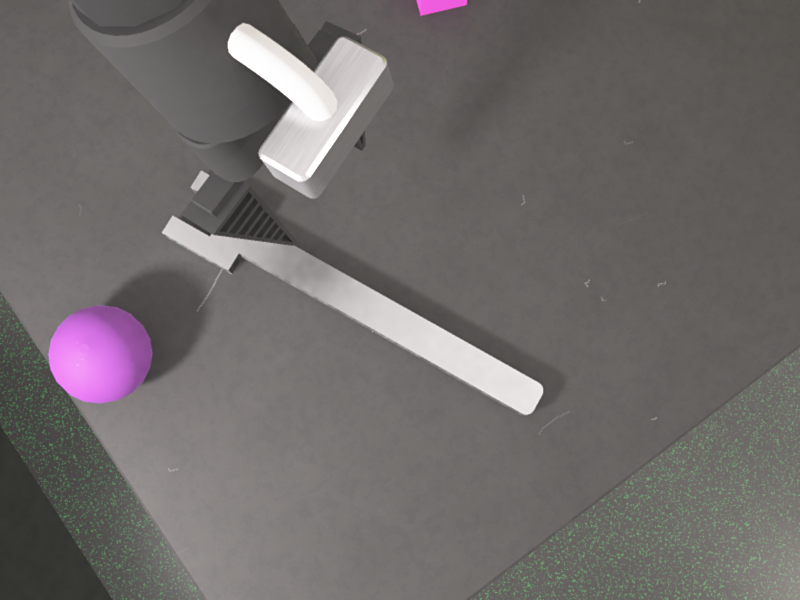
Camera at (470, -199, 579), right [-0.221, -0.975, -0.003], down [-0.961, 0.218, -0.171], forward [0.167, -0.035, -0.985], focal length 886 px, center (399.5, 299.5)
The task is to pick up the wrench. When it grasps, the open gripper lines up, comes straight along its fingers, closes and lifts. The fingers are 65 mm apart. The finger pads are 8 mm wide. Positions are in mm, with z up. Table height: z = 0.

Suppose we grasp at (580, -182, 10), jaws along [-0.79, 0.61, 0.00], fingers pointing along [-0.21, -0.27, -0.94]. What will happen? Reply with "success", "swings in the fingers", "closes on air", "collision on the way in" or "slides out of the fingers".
success
